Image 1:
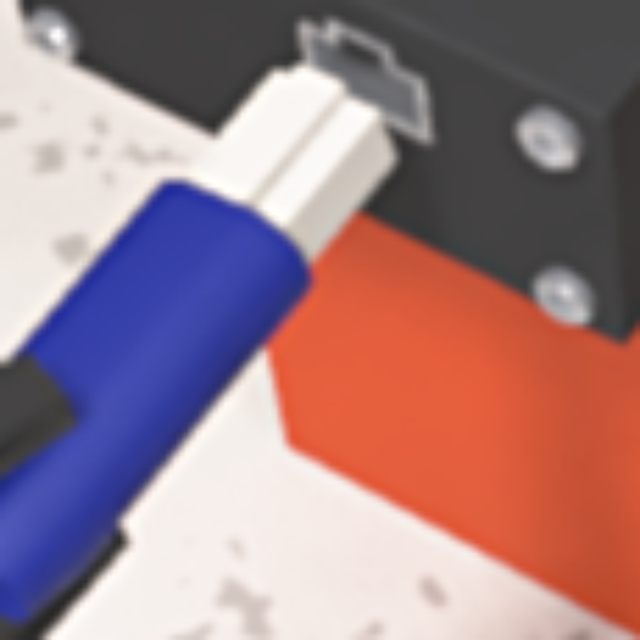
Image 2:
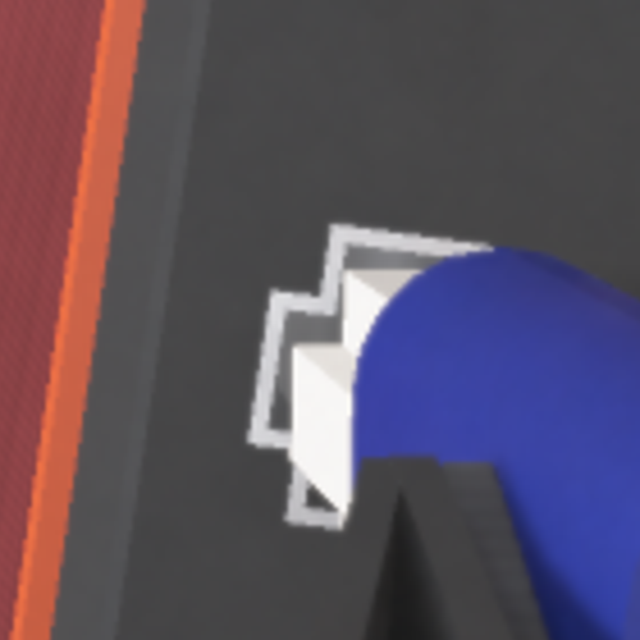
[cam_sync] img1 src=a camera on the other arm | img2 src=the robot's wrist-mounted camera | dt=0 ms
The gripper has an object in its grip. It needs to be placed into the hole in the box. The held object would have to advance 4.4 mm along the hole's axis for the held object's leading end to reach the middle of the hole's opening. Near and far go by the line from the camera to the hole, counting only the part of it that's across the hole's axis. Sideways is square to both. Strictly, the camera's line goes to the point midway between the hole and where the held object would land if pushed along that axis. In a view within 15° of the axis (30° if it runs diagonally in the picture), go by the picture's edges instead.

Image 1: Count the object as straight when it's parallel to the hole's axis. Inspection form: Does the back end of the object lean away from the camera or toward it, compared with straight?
The back end leans 2.6° away from the camera.
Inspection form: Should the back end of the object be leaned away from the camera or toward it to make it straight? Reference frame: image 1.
The back end should be leaned 2.6° toward the camera.
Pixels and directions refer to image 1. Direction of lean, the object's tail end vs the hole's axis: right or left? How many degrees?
1.5° right
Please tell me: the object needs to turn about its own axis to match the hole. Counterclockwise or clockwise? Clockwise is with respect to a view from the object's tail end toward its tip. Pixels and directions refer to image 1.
clockwise
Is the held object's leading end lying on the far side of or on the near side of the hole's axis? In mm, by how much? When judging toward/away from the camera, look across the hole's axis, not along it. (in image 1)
0 mm
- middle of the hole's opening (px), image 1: (365, 81)
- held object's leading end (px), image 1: (337, 113)
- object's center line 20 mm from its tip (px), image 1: (204, 272)
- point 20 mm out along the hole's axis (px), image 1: (232, 232)
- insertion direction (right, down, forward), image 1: [0.55, -0.69, 0.48]
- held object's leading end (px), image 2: (416, 401)
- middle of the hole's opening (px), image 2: (403, 386)
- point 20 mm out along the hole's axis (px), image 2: (478, 463)
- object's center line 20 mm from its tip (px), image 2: (522, 485)
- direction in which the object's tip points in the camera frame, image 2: [-0.05, -0.14, 0.99]
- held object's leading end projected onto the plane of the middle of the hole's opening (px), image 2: (401, 385)
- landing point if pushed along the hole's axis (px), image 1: (365, 81)
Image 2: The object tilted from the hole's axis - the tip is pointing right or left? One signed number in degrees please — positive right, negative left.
-3.0
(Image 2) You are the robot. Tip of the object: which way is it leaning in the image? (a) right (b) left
b
